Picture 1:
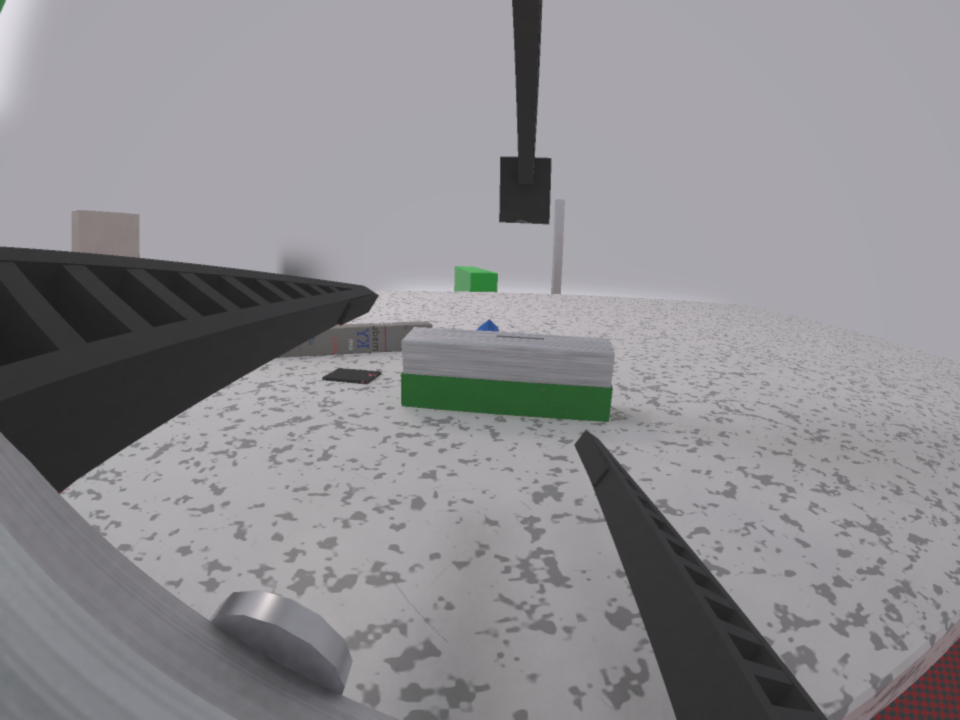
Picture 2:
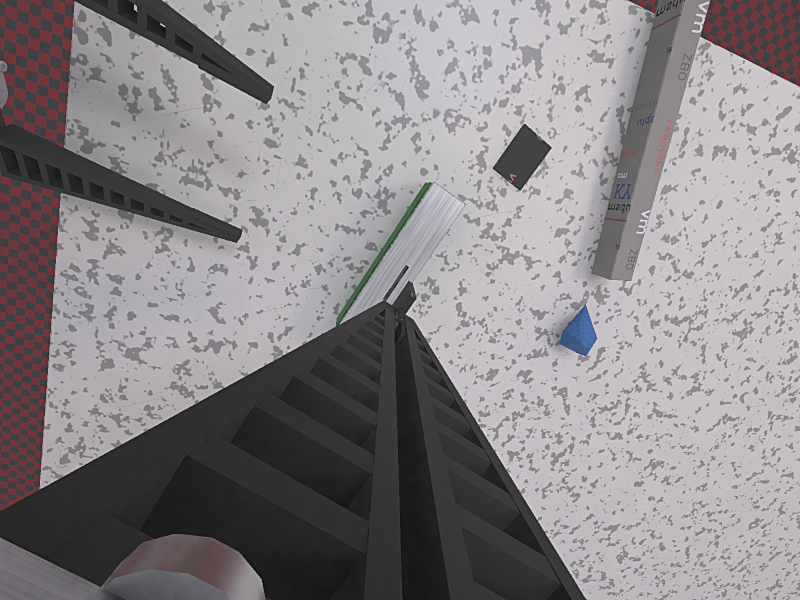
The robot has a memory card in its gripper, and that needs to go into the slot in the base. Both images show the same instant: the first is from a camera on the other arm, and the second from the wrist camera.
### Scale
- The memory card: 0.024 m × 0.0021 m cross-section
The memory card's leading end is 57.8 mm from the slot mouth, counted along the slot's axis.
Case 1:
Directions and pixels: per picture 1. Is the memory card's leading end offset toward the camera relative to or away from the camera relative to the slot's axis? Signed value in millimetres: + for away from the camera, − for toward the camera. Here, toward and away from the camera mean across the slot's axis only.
0

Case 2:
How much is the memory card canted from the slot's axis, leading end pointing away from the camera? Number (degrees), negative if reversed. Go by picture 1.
-0.2

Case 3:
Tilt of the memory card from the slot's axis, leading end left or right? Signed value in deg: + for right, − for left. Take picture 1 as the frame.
0.0
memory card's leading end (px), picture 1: [524, 223]
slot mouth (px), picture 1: [520, 337]
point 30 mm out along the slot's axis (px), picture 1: [522, 279]
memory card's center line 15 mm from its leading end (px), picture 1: [525, 192]
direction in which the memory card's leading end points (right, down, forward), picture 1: [-0.01, 0.93, 0.37]
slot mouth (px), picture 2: [395, 283]
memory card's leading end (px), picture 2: [394, 304]
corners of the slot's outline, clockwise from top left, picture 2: [405, 264], [409, 267], [386, 301], [382, 299]
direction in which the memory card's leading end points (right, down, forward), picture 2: [0.01, -0.22, 0.98]
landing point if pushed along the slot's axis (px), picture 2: [395, 283]
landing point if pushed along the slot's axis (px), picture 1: [520, 337]

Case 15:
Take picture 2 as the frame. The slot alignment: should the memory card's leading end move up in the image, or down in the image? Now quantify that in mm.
0 mm

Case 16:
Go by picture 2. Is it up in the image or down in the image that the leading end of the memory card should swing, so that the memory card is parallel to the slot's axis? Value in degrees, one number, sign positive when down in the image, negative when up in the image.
+0.1
